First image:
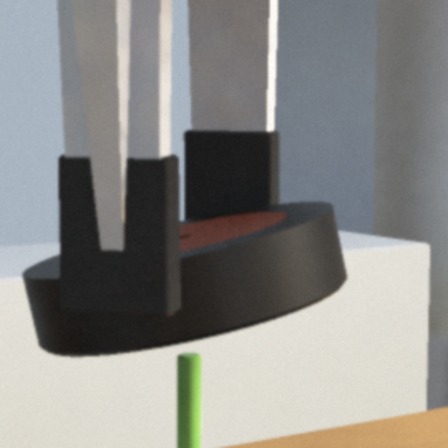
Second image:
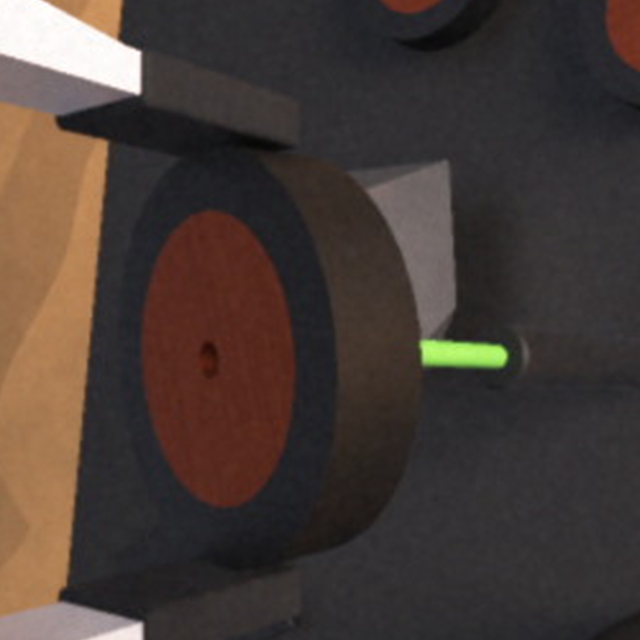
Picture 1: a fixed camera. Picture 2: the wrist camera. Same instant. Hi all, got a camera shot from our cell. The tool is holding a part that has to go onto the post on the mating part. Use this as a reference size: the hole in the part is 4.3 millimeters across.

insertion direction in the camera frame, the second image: [0.56, 0.02, 0.83]
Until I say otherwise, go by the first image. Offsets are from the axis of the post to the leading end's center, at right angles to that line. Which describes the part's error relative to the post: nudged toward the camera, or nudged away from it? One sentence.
It's nudged toward the camera.
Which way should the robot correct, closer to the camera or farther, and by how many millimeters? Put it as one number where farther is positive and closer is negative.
+1.4 mm
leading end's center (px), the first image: (194, 312)
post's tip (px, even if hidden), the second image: (323, 348)
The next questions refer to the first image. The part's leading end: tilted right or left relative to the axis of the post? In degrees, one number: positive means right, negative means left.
13
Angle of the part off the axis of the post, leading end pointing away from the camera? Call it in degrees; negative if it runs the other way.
0
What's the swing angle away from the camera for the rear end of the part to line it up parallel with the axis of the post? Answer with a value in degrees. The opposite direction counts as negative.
0
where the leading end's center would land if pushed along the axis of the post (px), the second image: (330, 356)
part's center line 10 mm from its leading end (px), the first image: (180, 249)
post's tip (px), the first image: (189, 354)
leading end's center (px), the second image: (294, 355)
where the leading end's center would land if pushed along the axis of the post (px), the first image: (194, 356)
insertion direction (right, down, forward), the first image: [-0.01, 0.99, 0.11]
